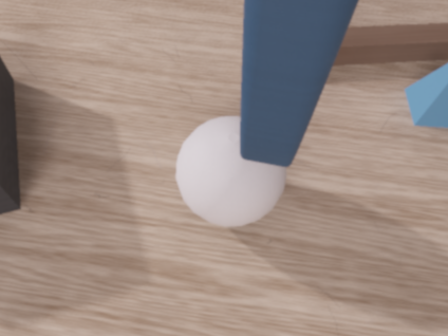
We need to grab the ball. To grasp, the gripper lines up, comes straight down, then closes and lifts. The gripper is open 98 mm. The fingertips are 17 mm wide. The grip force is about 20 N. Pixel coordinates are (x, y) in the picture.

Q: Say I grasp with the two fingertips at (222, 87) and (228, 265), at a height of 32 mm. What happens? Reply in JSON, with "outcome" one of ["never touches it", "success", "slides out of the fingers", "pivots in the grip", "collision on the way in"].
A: {"outcome": "success"}
